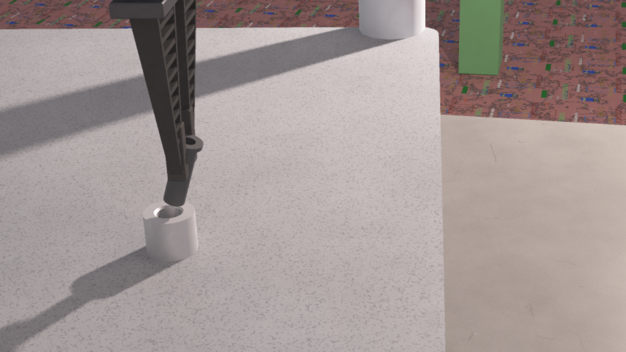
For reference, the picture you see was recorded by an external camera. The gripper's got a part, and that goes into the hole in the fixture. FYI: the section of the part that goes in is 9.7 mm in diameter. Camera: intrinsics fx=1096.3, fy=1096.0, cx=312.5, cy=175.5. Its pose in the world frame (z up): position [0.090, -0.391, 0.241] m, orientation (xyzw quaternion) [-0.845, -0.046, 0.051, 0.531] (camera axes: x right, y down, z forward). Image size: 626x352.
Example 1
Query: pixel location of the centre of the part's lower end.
(174, 200)
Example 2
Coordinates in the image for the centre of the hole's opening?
(168, 211)
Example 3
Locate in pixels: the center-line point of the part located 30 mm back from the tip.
(188, 142)
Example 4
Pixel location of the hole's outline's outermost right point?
(181, 210)
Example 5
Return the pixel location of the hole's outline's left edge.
(156, 213)
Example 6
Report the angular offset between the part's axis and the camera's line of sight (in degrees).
58.2°
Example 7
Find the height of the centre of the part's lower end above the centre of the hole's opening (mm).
6 mm
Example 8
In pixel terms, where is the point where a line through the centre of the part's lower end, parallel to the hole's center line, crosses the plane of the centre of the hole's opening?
(175, 211)
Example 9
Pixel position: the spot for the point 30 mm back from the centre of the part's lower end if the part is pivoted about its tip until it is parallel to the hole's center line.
(167, 138)
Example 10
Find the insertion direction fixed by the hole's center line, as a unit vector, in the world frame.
[0.00, 0.00, -1.00]
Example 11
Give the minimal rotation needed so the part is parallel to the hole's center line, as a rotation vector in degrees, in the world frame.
[-2, -18, 0]
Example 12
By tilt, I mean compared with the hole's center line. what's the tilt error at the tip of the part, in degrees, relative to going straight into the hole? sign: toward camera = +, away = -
-7.1°
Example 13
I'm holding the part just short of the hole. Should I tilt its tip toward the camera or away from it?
Toward the camera.
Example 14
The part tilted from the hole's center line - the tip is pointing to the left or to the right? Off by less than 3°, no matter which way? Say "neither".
Left
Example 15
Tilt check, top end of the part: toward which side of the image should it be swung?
Left
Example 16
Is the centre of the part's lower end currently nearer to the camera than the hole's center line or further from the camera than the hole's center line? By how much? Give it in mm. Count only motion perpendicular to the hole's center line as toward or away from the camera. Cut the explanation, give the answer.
Nearer, 1 mm
